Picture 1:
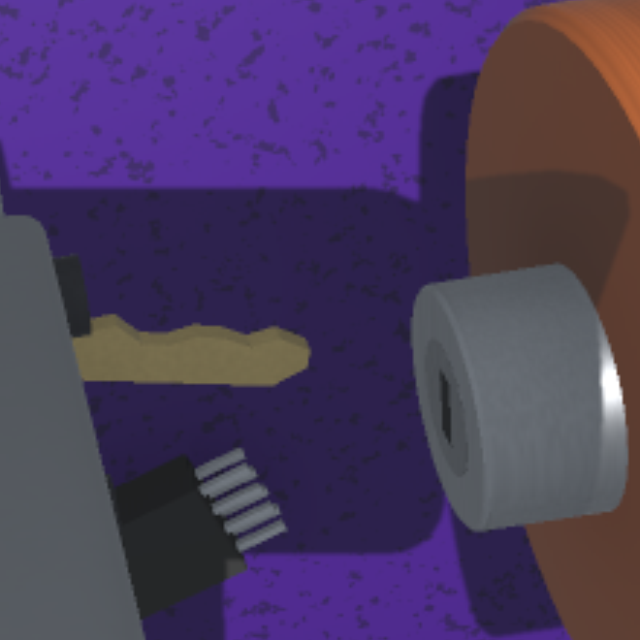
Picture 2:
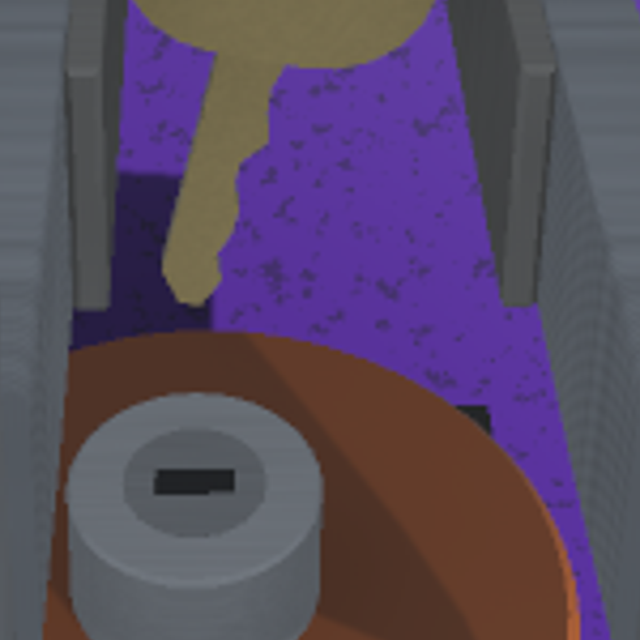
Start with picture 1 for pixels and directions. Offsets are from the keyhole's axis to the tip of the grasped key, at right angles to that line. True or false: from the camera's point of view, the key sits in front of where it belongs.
False
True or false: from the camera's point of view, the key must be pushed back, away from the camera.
False
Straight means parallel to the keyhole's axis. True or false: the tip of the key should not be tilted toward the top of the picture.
False
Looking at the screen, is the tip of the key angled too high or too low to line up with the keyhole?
Too low
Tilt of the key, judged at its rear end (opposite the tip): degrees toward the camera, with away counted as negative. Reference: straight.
6°
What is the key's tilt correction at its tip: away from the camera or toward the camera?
The tip needs 6° toward the camera.
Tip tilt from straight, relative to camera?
6° away from the camera.
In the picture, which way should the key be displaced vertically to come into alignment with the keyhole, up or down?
Down
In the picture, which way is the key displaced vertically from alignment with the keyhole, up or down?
Up
